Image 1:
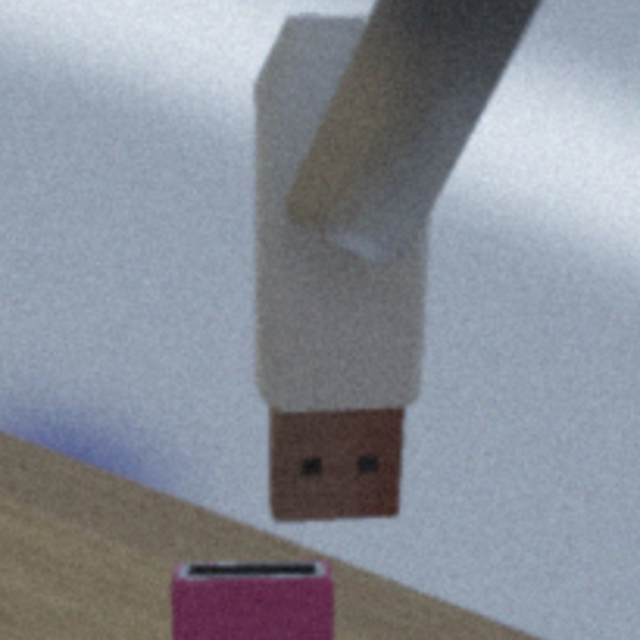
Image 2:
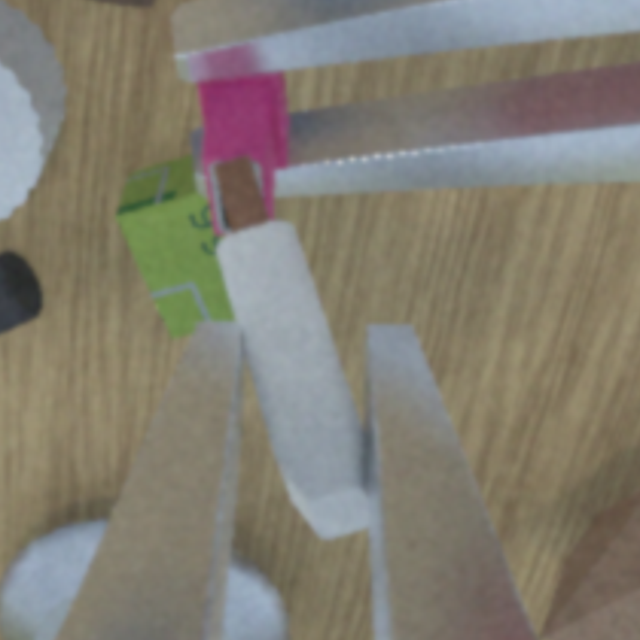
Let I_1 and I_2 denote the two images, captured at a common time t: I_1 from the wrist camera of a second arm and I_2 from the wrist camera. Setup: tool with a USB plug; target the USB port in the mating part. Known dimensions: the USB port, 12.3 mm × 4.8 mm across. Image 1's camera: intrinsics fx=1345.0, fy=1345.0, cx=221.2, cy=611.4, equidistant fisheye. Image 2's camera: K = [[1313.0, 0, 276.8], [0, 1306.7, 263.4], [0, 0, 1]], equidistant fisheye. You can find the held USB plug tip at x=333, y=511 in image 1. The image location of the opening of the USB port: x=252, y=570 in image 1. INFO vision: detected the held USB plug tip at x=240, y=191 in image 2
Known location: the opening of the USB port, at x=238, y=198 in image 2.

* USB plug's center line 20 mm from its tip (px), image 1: x=339, y=308
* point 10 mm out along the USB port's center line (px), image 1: x=250, y=467
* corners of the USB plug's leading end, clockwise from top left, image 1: x=267, y=504, x=390, y=497, x=400, y=518, x=273, y=525
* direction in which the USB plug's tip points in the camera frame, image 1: [0.01, 0.86, 0.51]
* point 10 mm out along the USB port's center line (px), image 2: x=234, y=258
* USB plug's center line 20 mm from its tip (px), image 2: x=279, y=317
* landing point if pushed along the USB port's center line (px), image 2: x=242, y=156
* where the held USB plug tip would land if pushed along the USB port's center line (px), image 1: x=333, y=571
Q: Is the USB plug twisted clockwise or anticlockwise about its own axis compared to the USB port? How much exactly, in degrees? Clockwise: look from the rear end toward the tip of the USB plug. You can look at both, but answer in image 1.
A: anticlockwise, 7 deg
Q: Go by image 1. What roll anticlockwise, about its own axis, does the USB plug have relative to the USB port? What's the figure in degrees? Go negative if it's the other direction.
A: 7
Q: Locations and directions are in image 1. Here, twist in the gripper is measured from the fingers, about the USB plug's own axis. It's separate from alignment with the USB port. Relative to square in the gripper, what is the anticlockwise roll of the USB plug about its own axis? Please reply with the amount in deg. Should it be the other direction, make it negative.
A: 11
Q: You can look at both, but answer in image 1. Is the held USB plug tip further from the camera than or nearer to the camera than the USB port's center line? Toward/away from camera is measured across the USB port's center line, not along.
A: nearer
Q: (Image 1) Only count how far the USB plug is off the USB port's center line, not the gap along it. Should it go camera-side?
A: No.
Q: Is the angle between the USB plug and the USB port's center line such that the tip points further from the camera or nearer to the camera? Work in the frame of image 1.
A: further
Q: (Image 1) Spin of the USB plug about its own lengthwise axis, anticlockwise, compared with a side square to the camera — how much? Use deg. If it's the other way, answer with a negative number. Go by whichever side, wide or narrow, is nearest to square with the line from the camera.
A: 11
